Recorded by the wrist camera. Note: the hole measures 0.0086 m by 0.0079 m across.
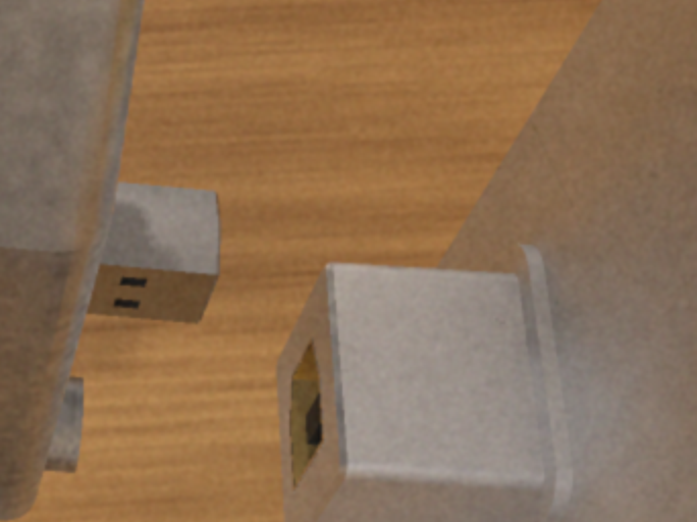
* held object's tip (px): (211, 254)
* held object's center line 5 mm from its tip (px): (141, 248)
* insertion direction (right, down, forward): [1.00, 0.06, 0.00]
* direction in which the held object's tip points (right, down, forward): [1.00, 0.09, -0.02]
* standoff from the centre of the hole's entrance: 0.69 cm
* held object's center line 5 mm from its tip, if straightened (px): (141, 250)
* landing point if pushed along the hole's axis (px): (307, 260)
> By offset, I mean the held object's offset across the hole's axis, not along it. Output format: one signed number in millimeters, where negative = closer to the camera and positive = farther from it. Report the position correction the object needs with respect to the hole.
-1.9
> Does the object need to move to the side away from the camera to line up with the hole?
No
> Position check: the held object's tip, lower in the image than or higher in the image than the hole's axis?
higher
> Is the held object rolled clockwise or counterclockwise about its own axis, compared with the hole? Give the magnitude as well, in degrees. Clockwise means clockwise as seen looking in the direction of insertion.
2° clockwise
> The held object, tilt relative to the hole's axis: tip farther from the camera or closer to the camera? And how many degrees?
1° closer
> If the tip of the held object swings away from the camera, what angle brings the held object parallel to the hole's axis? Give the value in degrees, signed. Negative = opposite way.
1
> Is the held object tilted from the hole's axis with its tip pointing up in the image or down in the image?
down
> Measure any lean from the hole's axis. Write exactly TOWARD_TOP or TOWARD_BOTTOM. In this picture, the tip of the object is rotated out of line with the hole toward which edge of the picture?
TOWARD_BOTTOM
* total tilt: 2°
